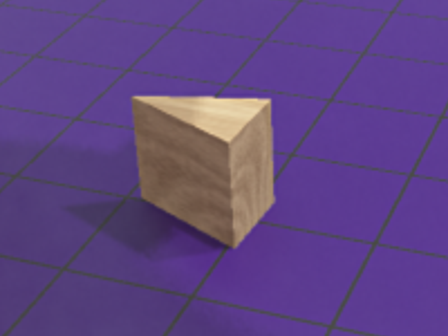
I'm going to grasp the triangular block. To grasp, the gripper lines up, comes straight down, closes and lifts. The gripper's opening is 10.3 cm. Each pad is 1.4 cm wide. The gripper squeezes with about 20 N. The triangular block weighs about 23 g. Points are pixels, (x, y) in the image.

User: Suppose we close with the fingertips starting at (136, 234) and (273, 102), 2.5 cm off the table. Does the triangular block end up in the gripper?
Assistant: Yes.
